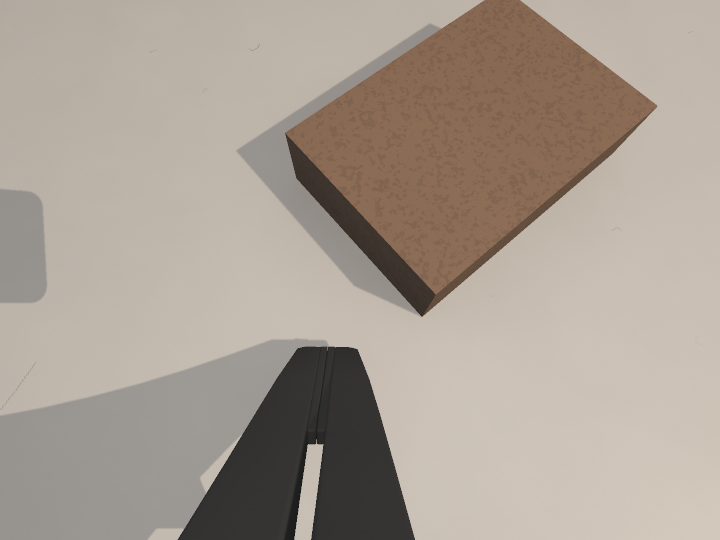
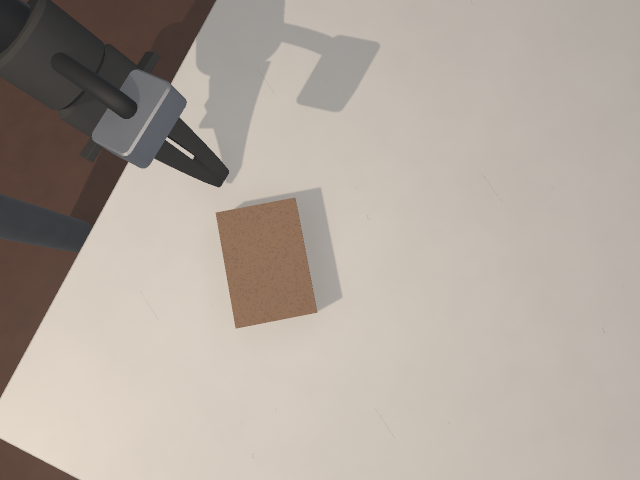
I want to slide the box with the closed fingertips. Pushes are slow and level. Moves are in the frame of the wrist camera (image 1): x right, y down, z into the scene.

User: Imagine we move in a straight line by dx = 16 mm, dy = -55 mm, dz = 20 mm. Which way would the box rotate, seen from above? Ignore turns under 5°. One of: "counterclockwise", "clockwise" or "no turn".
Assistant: clockwise

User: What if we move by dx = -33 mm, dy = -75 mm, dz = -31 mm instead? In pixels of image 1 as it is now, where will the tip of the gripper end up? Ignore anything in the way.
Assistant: (196, 89)
